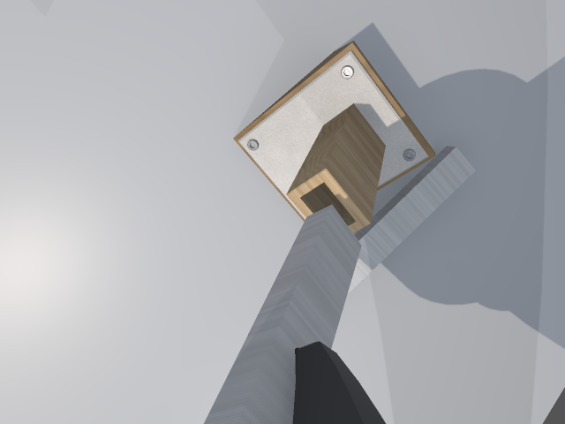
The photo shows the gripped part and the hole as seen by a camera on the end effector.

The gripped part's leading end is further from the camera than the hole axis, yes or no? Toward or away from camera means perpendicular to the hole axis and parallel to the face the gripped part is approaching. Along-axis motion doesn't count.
yes

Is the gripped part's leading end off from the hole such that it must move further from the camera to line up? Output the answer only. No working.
no

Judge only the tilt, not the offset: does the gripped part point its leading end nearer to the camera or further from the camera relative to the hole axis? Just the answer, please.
nearer

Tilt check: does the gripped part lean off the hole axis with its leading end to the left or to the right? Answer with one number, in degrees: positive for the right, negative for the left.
+2

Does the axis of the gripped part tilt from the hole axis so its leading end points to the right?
yes

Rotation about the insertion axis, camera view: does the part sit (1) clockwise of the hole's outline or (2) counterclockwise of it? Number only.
1

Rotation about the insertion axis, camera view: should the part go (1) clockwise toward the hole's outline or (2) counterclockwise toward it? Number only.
2

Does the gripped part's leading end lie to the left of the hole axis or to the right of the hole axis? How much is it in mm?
3.8 mm right

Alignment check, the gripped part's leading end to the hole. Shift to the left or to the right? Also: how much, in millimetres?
3.8 mm left
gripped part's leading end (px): (334, 231)
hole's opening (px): (327, 209)
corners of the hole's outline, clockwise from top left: (299, 197), (323, 182), (356, 221), (331, 235)
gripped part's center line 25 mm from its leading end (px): (312, 285)
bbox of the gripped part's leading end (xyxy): [306, 204, 361, 256]
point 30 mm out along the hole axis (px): (307, 267)
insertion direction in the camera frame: [0.25, -0.49, 0.83]
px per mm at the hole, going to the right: 3.3
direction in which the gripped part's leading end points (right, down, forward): [0.30, -0.52, 0.80]
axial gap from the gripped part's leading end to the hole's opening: 6.9 mm
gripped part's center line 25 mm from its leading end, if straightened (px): (317, 283)
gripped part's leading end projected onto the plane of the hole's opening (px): (337, 219)
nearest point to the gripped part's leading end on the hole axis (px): (323, 221)
